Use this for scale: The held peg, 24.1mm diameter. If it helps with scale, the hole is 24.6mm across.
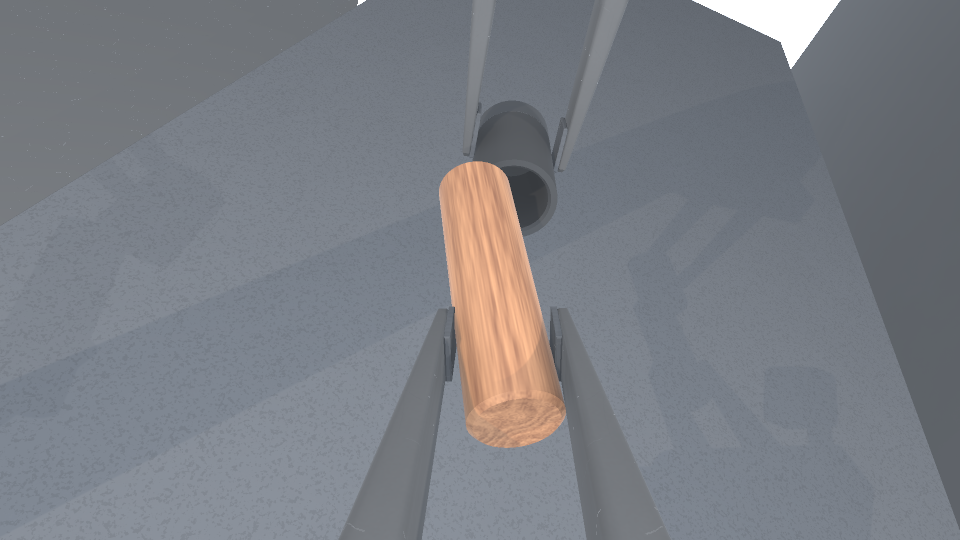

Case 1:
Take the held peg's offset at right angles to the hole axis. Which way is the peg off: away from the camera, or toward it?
toward
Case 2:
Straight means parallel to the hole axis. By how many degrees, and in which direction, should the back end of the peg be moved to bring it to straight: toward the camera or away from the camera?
9.7°, toward the camera
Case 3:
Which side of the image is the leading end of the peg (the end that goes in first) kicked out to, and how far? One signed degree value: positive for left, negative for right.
8.7°
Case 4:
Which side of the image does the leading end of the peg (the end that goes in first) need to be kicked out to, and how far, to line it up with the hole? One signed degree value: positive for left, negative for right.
-8.7°
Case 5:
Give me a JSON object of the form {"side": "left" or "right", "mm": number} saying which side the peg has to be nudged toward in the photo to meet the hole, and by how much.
{"side": "right", "mm": 14}
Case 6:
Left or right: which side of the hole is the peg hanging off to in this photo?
left
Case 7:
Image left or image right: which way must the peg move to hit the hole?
Image right
